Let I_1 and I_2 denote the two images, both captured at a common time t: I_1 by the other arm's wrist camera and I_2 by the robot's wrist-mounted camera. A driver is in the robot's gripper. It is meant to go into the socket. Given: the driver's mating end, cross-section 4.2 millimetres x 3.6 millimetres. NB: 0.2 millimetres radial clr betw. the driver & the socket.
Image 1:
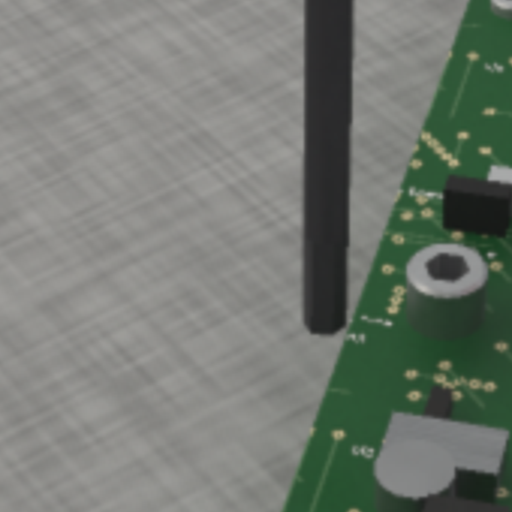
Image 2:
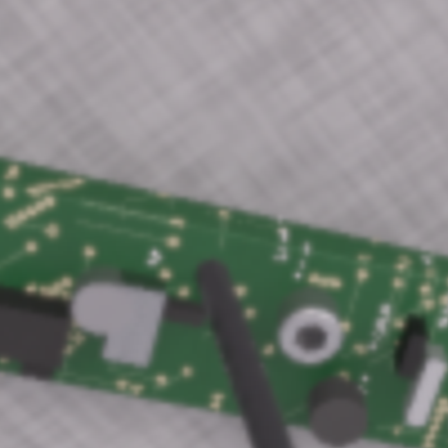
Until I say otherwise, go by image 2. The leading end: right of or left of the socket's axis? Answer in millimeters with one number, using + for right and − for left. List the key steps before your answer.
Leading end at [210, 271], socket at [311, 338]
Gap along the axis ≈ 3.8 mm
Pushed straight in, it lands at [210, 256]
Its miss has a component of 94.4 px left
Scale that way ≈ 8.11 px/mm
Offset = 94.4 / 8.11 = 11.6 mm
Final answer: -11.6
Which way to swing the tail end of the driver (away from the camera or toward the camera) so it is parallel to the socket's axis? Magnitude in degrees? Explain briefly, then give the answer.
If it were straight, the driver would be seen about 29° from end-on
It's seen about 32° from end-on
Its tail end leans 32 - 29 = 3° away from the camera, so its leading end points toward the camera
Final answer: Toward, 3°
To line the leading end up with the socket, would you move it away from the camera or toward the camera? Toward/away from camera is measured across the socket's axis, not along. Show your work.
Image 2: leading end at [210, 271], socket at [311, 338]
Image 1: leading end at [324, 326], socket at [447, 267]
Let g be the gap along the axis, d the offset away from image 2's camera, and s the offset to the right in image 2
s ≈ -11.6 mm
In image 2 it looks -9.3 mm out along the axis: 0.53 g + 0.85 d + 0.05 s = -9.3
In image 1 it looks -5.7 mm out along the axis: 0.76 g + 0.08 d + 0.65 s = -5.7
Solving: g = 3.7 mm, d = -12.6 mm
Final answer: Away
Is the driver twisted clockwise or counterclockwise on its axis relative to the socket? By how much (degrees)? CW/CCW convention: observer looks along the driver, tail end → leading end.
Counterclockwise, 7°
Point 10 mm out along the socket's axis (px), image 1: [450, 186]
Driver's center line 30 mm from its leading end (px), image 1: [329, 23]
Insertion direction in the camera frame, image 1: [0.05, 0.65, 0.76]
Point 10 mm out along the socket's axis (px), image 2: [316, 381]
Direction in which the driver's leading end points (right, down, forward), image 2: [-0.29, -0.59, 0.75]
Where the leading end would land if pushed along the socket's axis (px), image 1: [325, 355]
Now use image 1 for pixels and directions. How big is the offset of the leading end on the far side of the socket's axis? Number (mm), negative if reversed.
-12.7
